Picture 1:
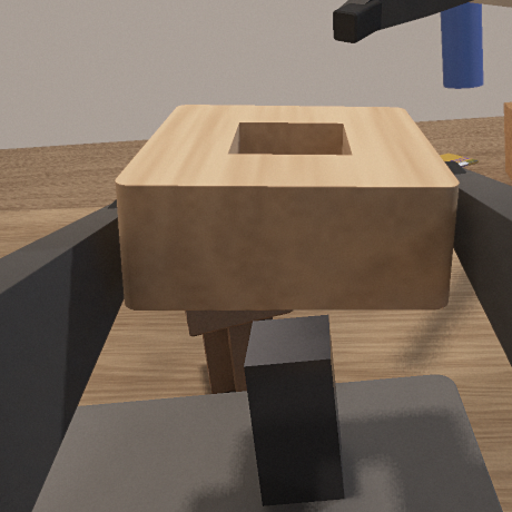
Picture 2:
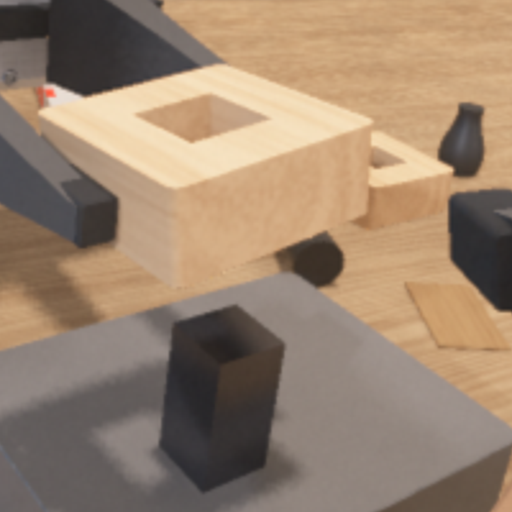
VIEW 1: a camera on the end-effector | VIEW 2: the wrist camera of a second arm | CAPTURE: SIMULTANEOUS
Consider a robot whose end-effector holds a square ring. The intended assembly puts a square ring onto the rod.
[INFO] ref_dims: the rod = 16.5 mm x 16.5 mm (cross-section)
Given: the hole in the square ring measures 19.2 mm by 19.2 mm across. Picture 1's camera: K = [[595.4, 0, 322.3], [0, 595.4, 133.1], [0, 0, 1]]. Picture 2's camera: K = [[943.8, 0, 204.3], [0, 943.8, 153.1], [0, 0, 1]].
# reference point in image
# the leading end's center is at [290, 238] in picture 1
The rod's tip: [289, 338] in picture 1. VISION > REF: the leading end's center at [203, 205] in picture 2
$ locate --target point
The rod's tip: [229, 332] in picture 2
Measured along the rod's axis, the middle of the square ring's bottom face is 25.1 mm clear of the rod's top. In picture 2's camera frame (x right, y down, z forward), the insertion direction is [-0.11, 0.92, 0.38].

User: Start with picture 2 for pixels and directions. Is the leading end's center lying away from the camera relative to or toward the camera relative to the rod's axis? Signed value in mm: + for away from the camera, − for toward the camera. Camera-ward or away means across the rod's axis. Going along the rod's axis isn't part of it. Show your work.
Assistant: Picture 2: leading end at [203, 205], rod at [229, 332]
Picture 1: leading end at [290, 238], rod at [289, 338]
Let g be the gap along the axis, d the offset away from picture 2's camera, and s the offset to the right in picture 2
s ≈ -8.4 mm
In picture 2 it looks 23.7 mm out along the axis: 0.84 g + 0.54 d + 0.01 s = 23.7
In picture 1 it looks 16.8 mm out along the axis: 0.86 g - 0.35 d + 0.37 s = 16.8
Solving: g = 25.2 mm, d = 4.9 mm
Answer: 4.9
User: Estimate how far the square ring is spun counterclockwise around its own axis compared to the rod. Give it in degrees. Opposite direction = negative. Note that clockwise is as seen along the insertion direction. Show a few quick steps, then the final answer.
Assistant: Across its leading end, its midline runs from [102, 240] to [291, 174]
Matched to the rod, that would run from [101, 239] to [293, 175]
So it's rolled about 2° counterclockwise
Answer: 2
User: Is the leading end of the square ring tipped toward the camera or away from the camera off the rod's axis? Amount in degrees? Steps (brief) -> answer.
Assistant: If it were straight, the square ring would be seen about 65° from end-on
It's seen about 64° from end-on
Its top leans 65 - 64 = 1° toward the camera, so its leading end points away from the camera
Answer: Away, 1°
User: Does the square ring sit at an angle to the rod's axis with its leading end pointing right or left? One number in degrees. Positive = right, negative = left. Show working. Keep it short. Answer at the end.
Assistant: Leading end at [203, 205]
10 mm back along its center line: [202, 158]
If it were straight, that would be at [209, 158]
The difference has a component of 6.6 px left
At about 5.17 px/mm, that's 6.6 / 5.17 = 1.3 mm
Its top leans asin(1.3 / 10) = 7° that way, so its leading end points right
Answer: 7
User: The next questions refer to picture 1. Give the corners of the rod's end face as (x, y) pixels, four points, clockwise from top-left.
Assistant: [252, 321], [328, 314], [330, 358], [243, 366]
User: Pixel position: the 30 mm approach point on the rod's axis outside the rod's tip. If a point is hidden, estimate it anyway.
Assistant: [273, 197]
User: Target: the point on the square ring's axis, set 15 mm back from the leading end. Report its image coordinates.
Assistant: [290, 158]
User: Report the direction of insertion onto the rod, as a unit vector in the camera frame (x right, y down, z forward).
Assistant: [0.09, 0.97, 0.21]
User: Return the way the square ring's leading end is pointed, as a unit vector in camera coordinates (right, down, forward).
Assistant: [-0.02, 0.96, 0.27]
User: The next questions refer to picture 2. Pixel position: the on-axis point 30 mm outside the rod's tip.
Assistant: [248, 199]
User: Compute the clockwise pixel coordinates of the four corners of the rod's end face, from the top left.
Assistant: [172, 322], [236, 303], [286, 343], [220, 365]
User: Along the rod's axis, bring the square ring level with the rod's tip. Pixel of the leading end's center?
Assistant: [190, 314]
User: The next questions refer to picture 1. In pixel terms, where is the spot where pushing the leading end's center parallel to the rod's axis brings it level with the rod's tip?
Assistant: [303, 364]
